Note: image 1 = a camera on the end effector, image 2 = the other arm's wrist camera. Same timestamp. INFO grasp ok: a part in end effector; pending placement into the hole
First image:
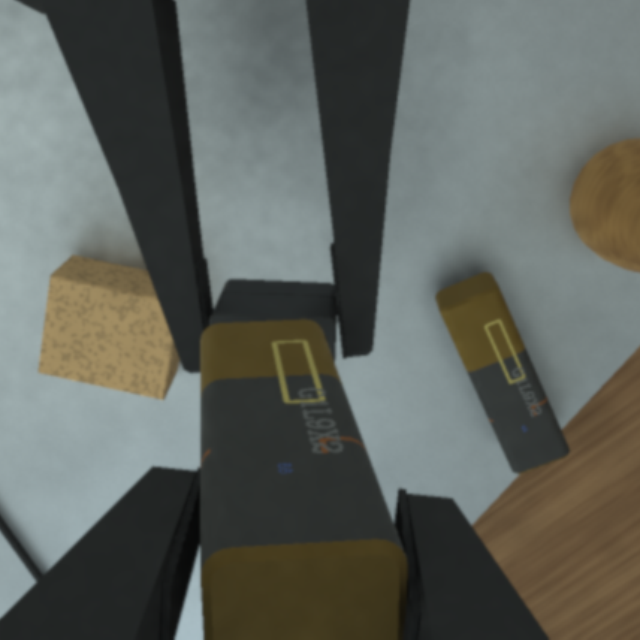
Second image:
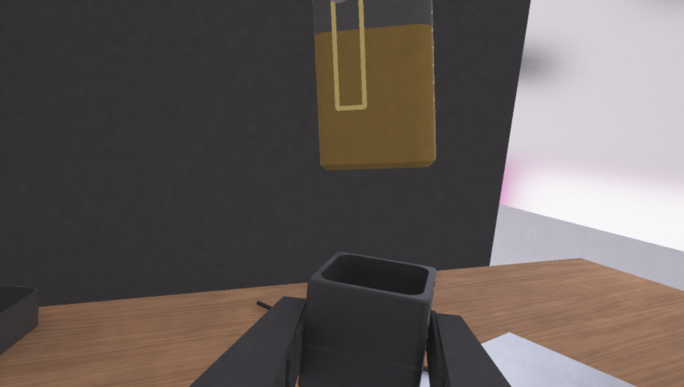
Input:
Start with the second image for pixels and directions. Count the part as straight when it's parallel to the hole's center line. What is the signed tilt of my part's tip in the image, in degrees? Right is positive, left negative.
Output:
9°
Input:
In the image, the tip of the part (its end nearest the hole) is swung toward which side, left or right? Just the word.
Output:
right
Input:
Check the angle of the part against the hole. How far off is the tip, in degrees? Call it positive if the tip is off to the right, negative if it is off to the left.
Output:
+9°
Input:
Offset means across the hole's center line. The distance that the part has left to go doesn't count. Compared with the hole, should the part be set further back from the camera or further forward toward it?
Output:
Further back
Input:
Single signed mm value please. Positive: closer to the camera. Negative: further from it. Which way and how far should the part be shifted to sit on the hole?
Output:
-9.9
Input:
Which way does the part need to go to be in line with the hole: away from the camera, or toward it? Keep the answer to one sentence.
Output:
It needs to go away from the camera.
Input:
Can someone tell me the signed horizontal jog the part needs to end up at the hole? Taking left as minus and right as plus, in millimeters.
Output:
+1.7 mm
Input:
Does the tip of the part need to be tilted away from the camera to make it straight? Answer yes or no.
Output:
yes
